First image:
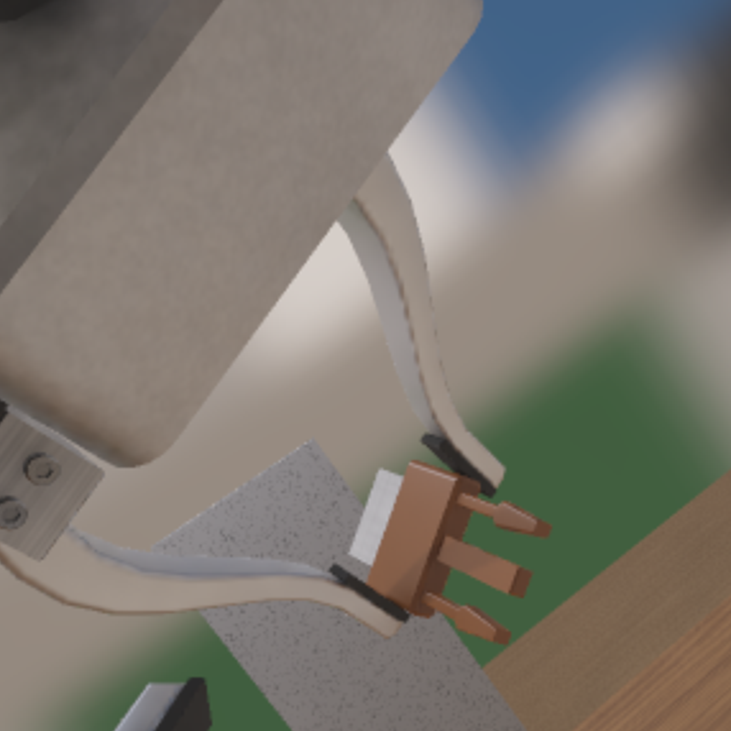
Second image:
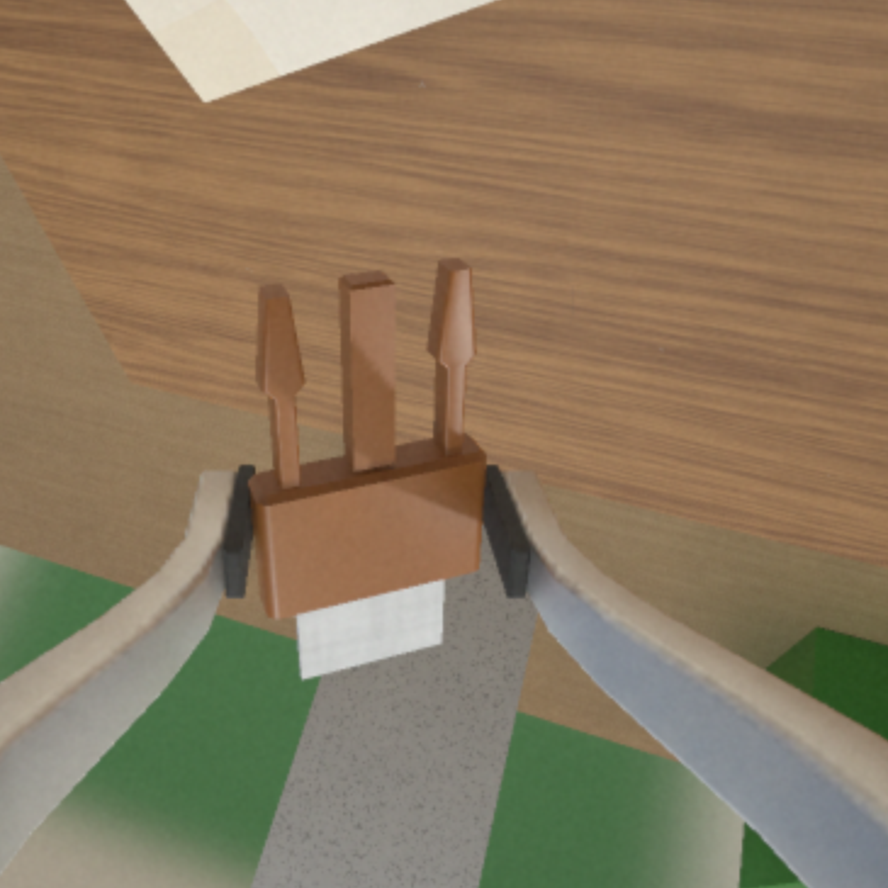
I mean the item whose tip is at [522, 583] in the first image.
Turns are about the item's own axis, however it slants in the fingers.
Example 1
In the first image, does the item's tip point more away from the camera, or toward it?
toward
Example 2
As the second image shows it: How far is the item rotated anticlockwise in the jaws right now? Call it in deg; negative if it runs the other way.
16.7
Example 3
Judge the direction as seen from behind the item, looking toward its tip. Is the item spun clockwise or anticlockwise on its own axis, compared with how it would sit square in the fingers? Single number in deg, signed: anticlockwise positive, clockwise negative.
-16.7
